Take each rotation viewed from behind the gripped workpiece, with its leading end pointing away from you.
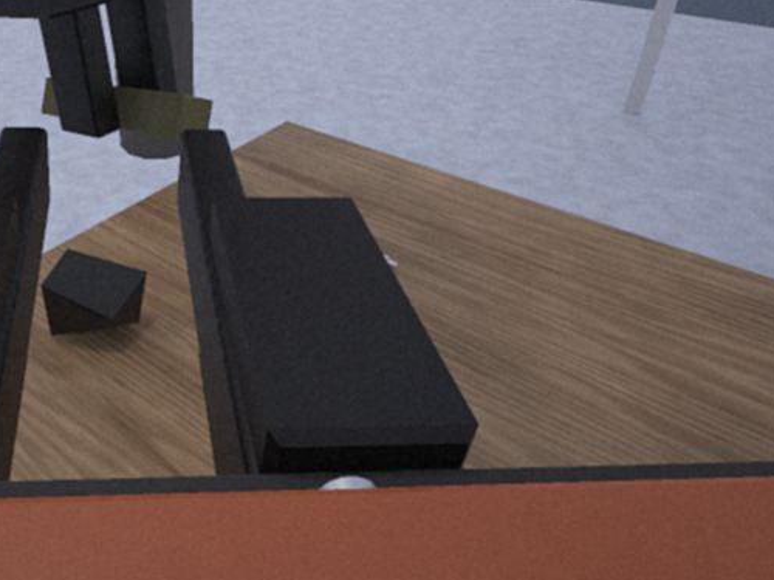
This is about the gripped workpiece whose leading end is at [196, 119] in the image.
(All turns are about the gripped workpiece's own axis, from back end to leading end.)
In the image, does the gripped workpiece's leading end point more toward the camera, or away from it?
toward
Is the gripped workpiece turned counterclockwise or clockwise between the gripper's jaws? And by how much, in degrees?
24° counterclockwise
